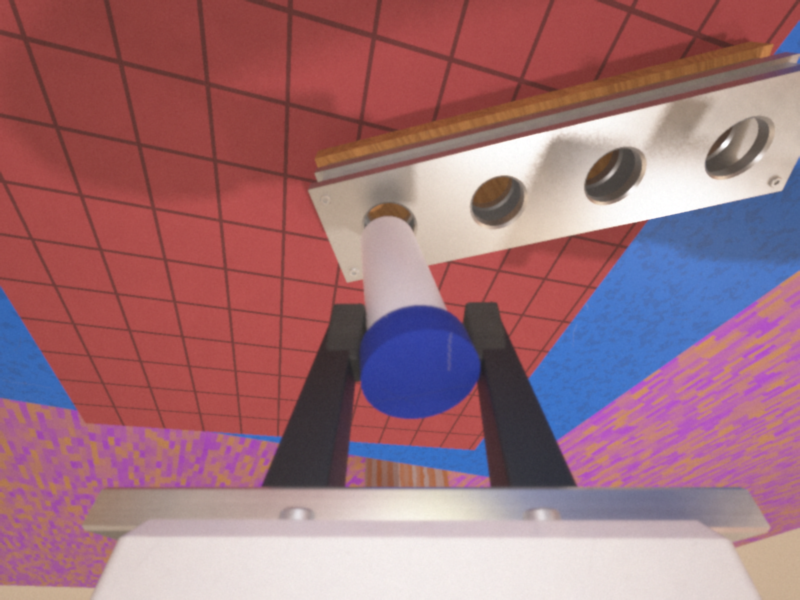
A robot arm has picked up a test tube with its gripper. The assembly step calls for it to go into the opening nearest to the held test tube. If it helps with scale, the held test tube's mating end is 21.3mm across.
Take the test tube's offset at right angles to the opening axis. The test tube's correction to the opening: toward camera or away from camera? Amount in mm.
Away from camera, 4.5 mm.
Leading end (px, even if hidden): (387, 241)
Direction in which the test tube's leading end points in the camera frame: [-0.14, -0.52, 0.84]
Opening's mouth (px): (389, 228)
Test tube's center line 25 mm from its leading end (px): (394, 270)
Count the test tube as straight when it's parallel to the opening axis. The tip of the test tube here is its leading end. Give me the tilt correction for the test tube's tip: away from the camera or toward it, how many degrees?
Toward the camera, 8.5°
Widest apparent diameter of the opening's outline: 51 px
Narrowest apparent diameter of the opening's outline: 45 px
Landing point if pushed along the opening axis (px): (386, 218)
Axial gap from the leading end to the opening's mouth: 19.0 mm
